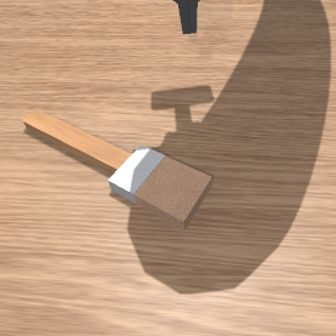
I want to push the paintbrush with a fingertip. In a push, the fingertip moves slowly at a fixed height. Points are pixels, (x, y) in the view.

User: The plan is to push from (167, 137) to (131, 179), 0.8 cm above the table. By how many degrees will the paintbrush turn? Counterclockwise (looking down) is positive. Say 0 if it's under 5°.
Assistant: -19
